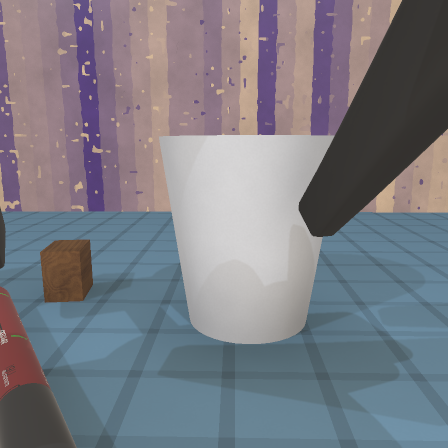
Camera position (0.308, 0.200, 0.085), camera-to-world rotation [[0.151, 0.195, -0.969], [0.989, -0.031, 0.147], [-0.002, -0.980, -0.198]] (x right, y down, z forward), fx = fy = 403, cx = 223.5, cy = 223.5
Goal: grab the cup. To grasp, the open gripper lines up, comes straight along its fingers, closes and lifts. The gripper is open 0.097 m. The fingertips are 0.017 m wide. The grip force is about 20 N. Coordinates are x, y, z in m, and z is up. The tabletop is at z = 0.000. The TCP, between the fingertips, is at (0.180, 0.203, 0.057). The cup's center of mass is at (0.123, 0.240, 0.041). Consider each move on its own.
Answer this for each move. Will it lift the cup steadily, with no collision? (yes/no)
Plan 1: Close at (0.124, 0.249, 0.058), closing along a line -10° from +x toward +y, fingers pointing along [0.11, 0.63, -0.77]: yes
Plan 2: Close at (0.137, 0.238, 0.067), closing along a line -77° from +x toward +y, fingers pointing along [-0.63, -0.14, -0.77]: yes
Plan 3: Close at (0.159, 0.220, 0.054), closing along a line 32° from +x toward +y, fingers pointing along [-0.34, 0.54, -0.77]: no
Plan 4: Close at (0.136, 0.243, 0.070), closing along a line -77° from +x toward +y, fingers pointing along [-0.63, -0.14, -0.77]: yes
